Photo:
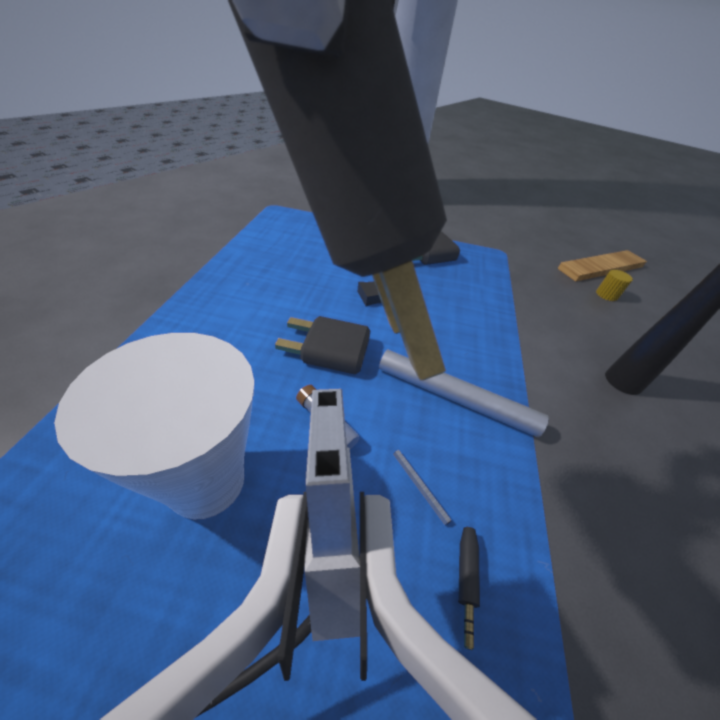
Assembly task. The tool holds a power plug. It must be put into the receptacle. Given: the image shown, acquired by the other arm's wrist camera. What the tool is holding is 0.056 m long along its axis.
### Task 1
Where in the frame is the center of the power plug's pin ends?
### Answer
[412, 345]
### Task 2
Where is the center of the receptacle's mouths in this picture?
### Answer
[327, 426]
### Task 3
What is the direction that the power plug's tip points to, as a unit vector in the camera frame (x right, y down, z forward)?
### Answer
[0.36, 0.85, 0.39]
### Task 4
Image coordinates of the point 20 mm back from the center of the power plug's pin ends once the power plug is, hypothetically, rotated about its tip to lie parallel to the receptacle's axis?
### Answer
[420, 227]
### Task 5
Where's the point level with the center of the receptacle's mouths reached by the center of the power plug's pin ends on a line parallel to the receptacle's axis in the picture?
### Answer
[407, 428]
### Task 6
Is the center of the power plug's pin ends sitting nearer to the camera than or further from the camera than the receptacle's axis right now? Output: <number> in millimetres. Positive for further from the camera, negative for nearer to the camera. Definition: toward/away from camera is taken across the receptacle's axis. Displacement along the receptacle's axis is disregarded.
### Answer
-0.5
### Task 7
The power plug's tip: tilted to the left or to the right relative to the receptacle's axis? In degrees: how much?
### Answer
20 deg right
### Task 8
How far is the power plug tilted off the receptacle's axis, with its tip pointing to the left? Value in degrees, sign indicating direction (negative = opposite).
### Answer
-20
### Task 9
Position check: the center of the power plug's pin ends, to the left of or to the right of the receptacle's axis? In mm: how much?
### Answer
16.4 mm right
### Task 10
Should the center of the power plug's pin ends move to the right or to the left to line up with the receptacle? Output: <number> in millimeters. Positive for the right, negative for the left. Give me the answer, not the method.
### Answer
-16.4
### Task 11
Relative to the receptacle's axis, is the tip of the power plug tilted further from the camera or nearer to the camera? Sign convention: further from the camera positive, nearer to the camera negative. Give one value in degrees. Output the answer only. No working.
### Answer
0
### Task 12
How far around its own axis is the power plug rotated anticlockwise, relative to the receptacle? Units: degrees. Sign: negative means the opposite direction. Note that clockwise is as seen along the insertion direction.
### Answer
0
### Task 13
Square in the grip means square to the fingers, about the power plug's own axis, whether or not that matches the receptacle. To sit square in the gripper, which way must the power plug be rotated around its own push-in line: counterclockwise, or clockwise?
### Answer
It must be rotated clockwise, by 10 degrees.
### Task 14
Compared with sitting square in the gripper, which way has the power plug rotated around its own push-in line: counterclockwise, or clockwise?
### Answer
It has rotated counterclockwise, by 10 degrees.
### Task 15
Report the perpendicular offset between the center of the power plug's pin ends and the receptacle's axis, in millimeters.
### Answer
16.4
